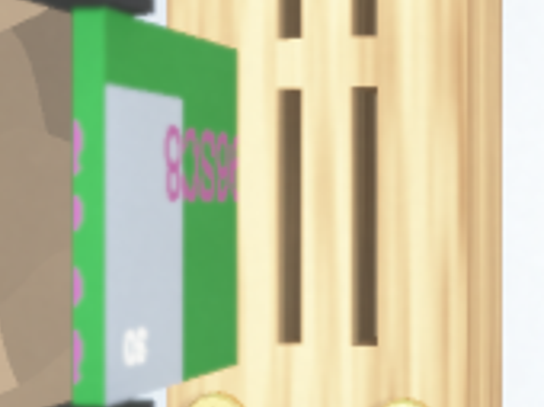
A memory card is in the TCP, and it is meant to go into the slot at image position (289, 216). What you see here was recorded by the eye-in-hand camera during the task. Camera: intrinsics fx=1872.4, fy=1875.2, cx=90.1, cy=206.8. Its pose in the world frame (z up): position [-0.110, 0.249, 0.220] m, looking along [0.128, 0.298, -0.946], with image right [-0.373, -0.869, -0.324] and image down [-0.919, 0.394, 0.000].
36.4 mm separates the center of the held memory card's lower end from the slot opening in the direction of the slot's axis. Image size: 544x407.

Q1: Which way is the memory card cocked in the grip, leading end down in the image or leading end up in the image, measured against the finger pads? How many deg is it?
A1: 0°

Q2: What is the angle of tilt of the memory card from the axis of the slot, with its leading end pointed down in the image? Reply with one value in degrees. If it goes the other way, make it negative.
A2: 0

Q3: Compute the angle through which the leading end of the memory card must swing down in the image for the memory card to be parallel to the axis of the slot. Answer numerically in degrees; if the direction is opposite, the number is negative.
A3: 0

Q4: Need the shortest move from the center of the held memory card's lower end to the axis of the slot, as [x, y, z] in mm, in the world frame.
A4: [0.5, 3.4, 0.0]

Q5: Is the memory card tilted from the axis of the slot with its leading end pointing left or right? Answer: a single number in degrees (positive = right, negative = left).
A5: 0

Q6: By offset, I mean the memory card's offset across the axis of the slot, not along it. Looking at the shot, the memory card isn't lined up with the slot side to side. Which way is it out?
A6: Right

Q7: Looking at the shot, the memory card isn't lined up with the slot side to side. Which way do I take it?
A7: Left

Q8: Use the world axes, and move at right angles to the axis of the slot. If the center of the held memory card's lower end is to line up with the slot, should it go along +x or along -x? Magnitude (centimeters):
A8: 0.1 cm +x

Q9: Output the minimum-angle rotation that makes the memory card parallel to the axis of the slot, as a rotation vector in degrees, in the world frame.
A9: [0, 0, 0]

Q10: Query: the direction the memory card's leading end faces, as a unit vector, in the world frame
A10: [0.00, 0.00, -1.00]

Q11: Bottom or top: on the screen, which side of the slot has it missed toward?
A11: top

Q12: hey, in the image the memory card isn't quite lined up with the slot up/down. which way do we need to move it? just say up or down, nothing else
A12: down

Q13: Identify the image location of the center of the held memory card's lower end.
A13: [224, 207]

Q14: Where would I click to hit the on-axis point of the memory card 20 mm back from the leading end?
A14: [146, 207]

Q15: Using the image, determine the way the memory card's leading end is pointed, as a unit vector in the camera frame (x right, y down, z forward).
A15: [0.33, 0.00, 0.94]

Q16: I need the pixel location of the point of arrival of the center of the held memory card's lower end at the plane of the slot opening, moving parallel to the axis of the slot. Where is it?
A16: [323, 207]

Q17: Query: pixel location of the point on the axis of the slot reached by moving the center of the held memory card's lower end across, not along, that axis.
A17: [183, 218]

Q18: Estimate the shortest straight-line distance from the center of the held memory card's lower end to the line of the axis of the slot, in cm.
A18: 0.3
